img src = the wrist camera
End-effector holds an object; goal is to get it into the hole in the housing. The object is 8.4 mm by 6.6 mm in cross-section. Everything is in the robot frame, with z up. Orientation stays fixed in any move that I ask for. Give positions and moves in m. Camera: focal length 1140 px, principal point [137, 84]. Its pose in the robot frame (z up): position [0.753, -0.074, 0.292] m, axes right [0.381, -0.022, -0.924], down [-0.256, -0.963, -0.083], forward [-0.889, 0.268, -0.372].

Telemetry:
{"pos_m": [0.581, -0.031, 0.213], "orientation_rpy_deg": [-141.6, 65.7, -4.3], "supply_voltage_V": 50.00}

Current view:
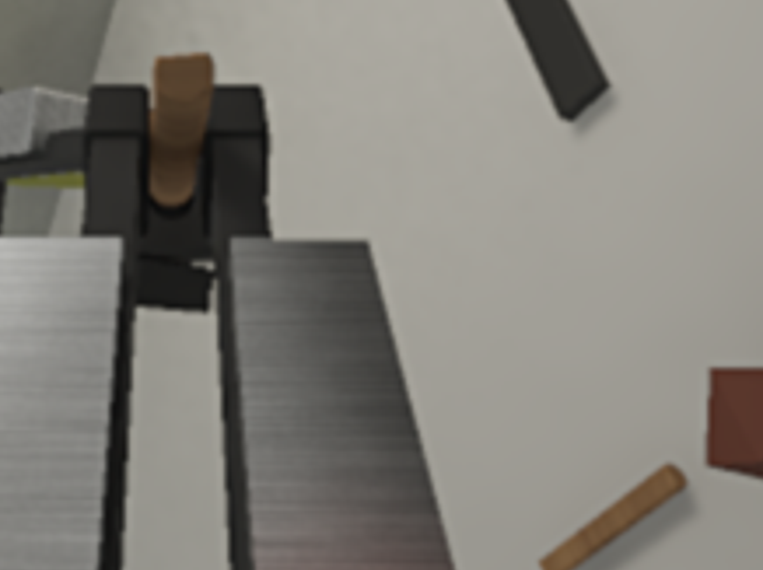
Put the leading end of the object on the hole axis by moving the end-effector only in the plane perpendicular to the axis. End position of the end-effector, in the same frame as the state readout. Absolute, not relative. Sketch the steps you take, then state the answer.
Now at [0.581, -0.031, 0.213]
Move by [0.000, 0.002, 0.000]
x: 0.581 + 0.000 = 0.581
y: -0.031 + 0.002 = -0.029
z: 0.213 + 0.000 = 0.213
Final answer: [0.581, -0.029, 0.213]
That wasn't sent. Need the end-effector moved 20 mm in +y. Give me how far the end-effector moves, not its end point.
[0.000, 0.020, 0.000]
